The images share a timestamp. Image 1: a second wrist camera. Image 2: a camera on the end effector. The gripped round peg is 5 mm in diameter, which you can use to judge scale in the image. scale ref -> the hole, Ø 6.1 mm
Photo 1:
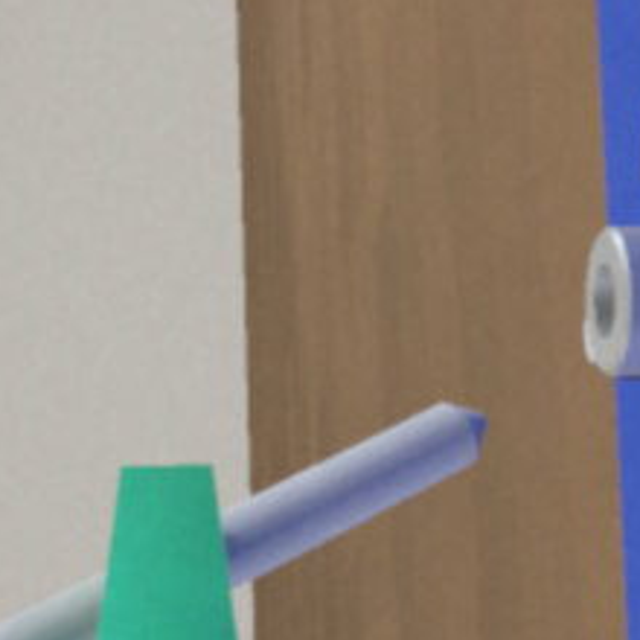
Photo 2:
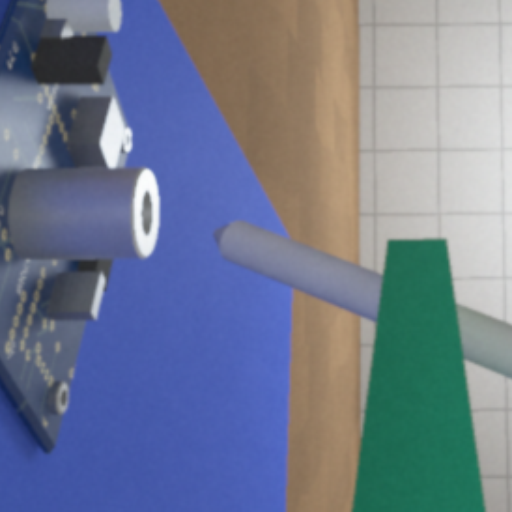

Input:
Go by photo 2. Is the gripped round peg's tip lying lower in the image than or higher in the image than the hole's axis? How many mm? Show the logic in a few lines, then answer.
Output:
Leading end at [216, 233], hole at [147, 212]
Gap along the axis ≈ 10.9 mm
Pushed straight in, it lands at [122, 234]
Its miss has a component of 20.9 px toward the bottom of the picture
Scale that way ≈ 8.17 px/mm
Offset = 20.9 / 8.17 = 2.6 mm
So: lower, 2.6 mm
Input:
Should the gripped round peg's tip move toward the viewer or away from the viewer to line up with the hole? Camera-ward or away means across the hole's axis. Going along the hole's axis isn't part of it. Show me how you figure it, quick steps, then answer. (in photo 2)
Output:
Photo 2: leading end at [216, 233], hole at [147, 212]
Photo 1: leading end at [483, 419], hole at [604, 301]
Let g be the gap along the axis, d the offset away from photo 2's camera, and s the offset downward in photo 2
s ≈ 2.6 mm
In photo 2 it looks 7.8 mm out along the axis: 0.97 g + 0.26 d = 7.8
In photo 1 it looks 8.8 mm across the axis (down is positive): -0.93 d - 0.38 s = 8.8
Solving: g = 10.9 mm, d = -10.5 mm
So: away
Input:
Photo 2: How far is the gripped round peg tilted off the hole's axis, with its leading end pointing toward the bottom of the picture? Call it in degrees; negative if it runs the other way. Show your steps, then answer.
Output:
Leading end at [216, 233]
30 mm back along its center line: [428, 318]
If it were straight, that would be at [471, 230]
The difference has a component of 80.4 px toward the bottom of the picture
At about 9.12 px/mm, that's 80.4 / 9.12 = 8.8 mm
Its back end leans asin(8.8 / 30) = 17° that way, so its leading end points toward the top of the picture
So: -17
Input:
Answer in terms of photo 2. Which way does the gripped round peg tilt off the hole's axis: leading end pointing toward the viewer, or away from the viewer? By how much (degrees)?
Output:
away, 30°
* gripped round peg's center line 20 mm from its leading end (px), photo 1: [271, 528]
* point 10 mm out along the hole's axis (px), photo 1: [478, 302]
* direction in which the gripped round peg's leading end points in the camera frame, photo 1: [0.82, -0.35, 0.46]
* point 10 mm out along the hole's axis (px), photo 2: [225, 212]
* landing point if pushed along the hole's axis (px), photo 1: [628, 417]
